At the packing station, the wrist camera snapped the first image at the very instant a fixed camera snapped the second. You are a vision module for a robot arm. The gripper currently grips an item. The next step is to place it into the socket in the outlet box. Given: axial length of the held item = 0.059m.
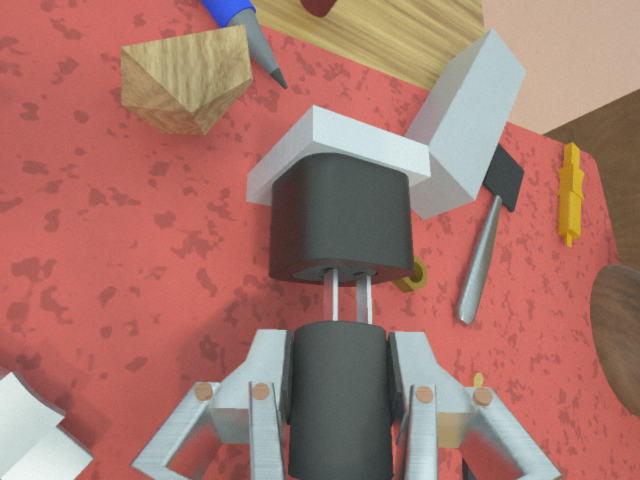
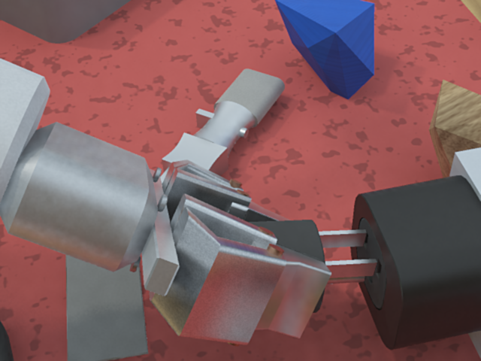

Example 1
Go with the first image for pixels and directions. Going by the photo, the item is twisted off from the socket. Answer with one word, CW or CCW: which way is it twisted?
CCW
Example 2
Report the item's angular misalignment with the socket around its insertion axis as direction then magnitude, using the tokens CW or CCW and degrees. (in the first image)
CCW 3
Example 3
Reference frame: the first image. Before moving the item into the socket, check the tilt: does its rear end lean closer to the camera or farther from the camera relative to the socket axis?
closer
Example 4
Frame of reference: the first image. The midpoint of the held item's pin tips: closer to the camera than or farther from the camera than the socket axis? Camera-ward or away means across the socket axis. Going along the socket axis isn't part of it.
closer
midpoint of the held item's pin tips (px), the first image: [339, 278]
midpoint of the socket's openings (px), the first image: [333, 274]
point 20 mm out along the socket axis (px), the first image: [333, 333]
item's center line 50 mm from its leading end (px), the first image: [339, 442]
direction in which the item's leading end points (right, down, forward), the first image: [0.02, -0.91, 0.42]
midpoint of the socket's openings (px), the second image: [370, 263]
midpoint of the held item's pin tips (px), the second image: [367, 262]
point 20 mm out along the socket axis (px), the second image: [311, 275]
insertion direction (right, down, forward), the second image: [0.98, -0.18, 0.12]
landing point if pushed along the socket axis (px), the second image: [372, 261]
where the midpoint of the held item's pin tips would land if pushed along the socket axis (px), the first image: [339, 273]
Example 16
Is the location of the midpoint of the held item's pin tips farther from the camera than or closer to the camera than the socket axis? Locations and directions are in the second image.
closer
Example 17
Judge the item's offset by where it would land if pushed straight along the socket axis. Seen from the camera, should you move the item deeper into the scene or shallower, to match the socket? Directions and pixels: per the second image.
Deeper
